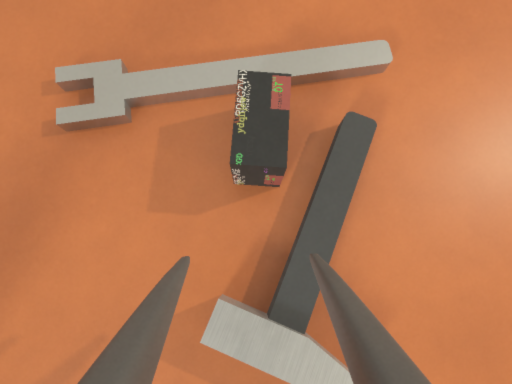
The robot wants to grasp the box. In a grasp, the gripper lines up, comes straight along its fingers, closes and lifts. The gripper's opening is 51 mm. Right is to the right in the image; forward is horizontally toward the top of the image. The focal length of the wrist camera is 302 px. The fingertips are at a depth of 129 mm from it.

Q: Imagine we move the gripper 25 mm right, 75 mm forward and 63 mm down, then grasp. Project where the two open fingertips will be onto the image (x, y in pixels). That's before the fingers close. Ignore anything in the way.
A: (249, 148) and (323, 147)

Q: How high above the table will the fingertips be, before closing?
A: 31 mm

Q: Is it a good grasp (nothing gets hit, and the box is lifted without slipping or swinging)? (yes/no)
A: no

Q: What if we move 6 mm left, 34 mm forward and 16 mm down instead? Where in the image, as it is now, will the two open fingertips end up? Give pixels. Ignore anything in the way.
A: (188, 190) and (289, 188)

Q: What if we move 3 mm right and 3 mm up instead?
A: (196, 259) and (318, 256)

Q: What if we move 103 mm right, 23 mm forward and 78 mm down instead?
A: (361, 226) and (433, 225)

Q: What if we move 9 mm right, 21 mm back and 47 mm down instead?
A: (219, 299) and (310, 297)

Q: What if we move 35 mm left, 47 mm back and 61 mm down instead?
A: (146, 342) and (233, 340)

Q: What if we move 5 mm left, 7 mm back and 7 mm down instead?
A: (180, 276) and (295, 273)

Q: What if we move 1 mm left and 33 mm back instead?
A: (183, 344) and (311, 340)

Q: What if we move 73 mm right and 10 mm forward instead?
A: (360, 236) and (475, 234)
